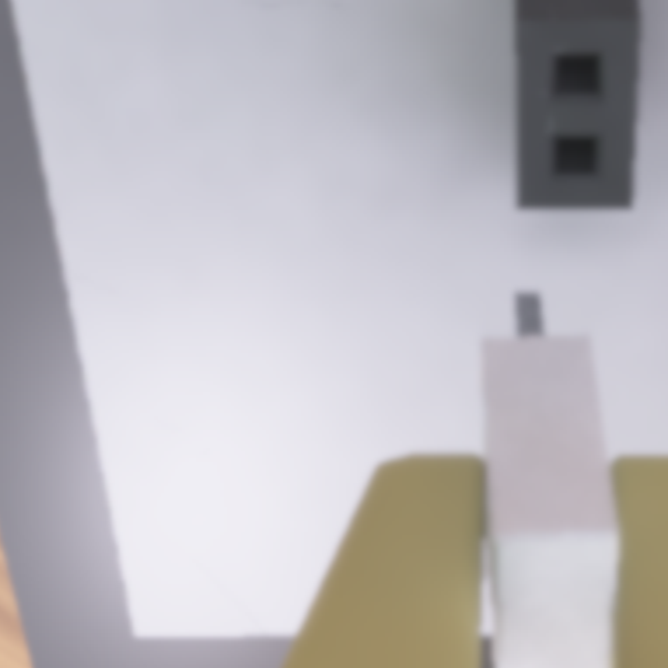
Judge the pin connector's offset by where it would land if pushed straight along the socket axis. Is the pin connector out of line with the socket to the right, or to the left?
left
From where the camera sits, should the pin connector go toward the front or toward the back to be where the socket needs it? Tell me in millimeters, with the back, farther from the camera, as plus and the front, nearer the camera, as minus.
-13.8 mm
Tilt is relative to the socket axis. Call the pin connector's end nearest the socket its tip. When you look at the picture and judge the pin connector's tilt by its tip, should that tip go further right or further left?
The tip should go further right.
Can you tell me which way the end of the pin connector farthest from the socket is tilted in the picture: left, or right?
Right
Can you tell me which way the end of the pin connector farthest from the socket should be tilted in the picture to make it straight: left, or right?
Left
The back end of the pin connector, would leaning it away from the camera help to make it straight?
Yes
